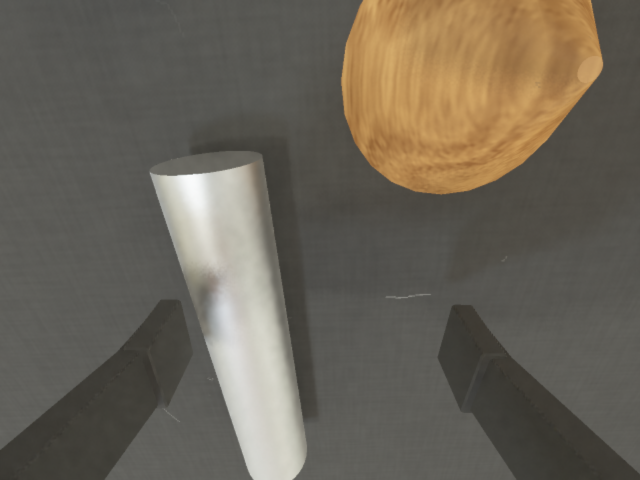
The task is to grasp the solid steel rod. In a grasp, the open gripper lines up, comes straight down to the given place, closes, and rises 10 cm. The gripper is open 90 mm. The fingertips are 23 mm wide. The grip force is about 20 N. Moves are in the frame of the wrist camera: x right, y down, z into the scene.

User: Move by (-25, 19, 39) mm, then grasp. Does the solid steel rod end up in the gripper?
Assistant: Yes.

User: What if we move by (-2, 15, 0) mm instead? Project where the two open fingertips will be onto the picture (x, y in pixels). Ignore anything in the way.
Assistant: (182, 369) and (437, 373)

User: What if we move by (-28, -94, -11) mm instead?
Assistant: (83, 39) and (371, 45)
